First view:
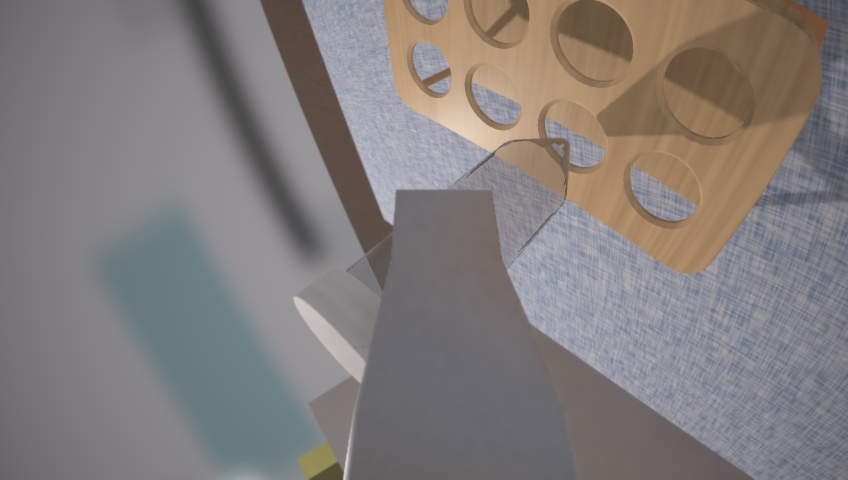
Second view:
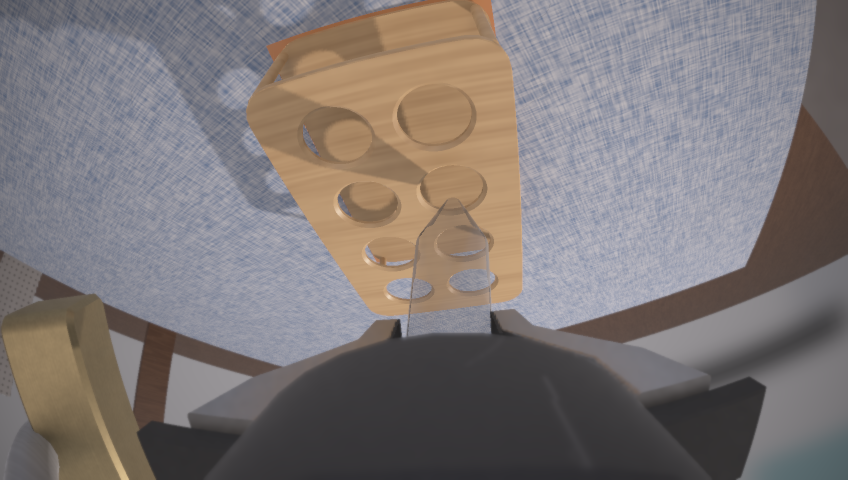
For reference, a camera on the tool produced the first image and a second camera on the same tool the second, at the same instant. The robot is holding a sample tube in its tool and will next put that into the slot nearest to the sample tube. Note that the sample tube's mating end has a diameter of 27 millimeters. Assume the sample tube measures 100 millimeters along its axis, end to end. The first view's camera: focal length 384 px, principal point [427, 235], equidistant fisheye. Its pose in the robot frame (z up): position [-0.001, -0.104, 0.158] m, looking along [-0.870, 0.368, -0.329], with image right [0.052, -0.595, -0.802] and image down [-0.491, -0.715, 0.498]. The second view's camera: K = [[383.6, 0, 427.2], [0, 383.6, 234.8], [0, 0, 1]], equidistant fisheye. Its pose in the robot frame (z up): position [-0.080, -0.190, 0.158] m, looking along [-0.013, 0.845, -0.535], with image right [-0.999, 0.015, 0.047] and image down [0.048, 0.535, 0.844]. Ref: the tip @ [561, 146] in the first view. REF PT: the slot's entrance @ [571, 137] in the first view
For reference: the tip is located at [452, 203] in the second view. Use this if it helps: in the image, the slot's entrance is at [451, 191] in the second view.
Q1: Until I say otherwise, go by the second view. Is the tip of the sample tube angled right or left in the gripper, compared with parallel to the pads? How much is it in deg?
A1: 5 degrees right
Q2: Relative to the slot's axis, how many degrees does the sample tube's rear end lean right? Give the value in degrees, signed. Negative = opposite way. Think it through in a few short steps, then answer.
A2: Tip at [452, 203]
50 mm back along its center line: [450, 305]
If it were straight, that would be at [462, 311]
The difference has a component of 11.1 px left
At about 3.0 px/mm, that's 11.1 / 3.0 = 3.7 mm
Its rear end leans asin(3.7 / 50) = 4° that way, so its tip points right
Answer: -4
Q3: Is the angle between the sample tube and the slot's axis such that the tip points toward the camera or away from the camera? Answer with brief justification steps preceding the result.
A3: Tip at [452, 203]
50 mm back along its center line: [450, 305]
If it were straight, that would be at [462, 311]
The difference has a component of 6.1 px toward the camera
At about 1.4 px/mm, that's 6.1 / 1.4 = 4.4 mm
Its rear end leans asin(4.4 / 50) = 5° that way, so its tip points away from the camera
Answer: Away
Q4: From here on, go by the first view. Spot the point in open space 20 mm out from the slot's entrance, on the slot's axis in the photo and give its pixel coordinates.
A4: [541, 162]
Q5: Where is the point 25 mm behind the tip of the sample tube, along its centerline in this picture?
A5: [527, 180]
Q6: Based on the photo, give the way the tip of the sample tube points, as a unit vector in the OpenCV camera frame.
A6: [0.66, -0.57, 0.48]
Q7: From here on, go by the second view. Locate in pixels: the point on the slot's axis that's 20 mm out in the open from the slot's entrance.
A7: [455, 227]
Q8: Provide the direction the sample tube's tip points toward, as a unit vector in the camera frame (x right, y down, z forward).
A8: [0.06, -0.72, 0.69]
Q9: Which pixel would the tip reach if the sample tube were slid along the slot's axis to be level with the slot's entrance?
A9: [451, 191]
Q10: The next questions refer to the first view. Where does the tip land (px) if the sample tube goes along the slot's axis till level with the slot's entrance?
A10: [572, 137]
